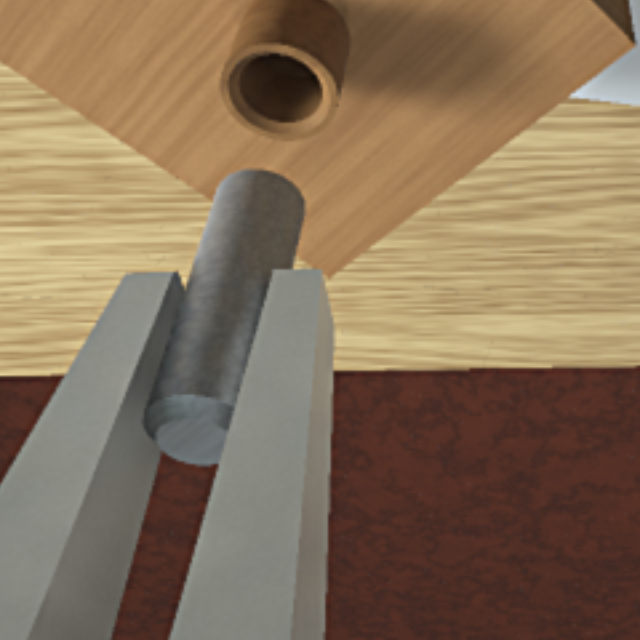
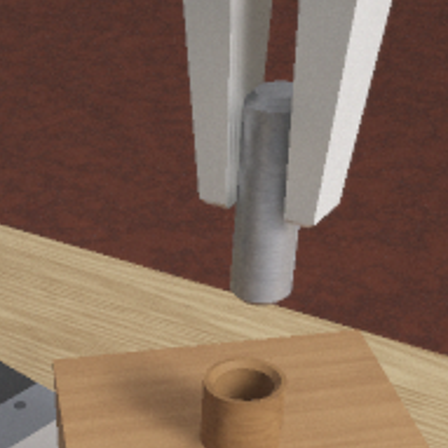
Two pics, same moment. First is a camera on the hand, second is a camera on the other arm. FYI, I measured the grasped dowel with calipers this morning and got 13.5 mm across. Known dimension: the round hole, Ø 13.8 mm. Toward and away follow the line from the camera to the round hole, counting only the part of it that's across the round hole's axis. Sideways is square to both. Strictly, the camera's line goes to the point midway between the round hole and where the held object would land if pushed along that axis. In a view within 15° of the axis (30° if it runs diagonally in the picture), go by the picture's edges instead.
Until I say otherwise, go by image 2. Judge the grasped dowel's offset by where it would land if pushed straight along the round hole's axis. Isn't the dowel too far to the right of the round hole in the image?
Yes
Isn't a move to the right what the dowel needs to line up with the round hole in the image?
No
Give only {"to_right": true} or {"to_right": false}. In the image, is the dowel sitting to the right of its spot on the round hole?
{"to_right": true}
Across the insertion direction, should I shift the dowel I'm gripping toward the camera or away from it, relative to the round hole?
I should shift it toward the camera.
